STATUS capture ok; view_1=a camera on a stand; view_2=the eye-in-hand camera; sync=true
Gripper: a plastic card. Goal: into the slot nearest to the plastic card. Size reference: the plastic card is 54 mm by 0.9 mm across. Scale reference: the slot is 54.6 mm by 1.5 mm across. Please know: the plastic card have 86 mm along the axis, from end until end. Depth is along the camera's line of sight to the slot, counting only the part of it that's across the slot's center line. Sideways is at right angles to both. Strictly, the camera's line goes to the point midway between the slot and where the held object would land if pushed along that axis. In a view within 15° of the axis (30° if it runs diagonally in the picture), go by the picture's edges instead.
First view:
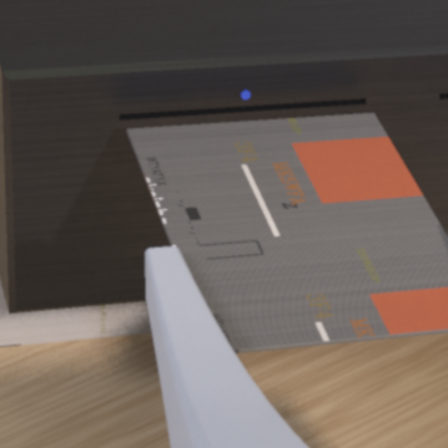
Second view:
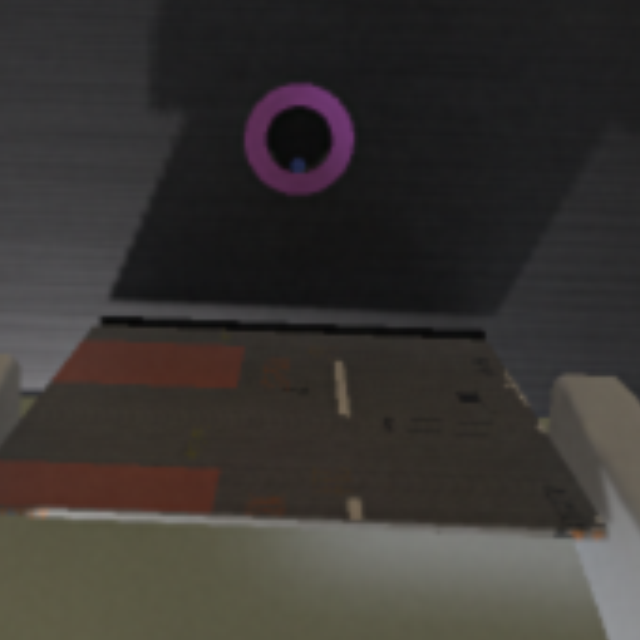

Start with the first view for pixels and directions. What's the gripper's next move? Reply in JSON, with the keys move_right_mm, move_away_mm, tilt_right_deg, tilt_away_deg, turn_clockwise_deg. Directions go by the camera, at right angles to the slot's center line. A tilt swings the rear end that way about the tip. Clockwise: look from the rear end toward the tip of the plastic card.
{"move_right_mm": -0.2, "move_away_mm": -0.1, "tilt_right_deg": 0, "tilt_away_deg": 0, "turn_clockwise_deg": 0}
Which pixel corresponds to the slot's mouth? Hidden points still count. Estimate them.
(244, 109)
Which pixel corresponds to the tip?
(252, 122)
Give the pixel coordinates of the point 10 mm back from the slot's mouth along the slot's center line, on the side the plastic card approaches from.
(255, 130)
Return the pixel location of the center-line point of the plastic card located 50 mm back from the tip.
(310, 240)
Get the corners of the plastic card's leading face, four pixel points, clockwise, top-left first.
(133, 128), (367, 112), (367, 116), (133, 131)
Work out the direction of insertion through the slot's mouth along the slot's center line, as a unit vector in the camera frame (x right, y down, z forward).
[-0.30, -0.55, 0.78]
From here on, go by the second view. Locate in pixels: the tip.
(289, 335)
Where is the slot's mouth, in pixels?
(291, 328)
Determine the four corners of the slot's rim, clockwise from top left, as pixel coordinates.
(104, 315), (480, 330), (479, 340), (104, 326)
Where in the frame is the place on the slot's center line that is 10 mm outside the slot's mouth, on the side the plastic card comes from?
(290, 341)
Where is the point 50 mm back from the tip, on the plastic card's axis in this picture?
(285, 420)
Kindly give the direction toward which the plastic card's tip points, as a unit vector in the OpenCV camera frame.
[0.03, -0.24, 0.97]
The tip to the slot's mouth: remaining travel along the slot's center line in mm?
6.1 mm
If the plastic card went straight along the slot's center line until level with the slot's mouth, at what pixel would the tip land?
(290, 328)
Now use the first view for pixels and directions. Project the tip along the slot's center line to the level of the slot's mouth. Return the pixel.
(245, 109)
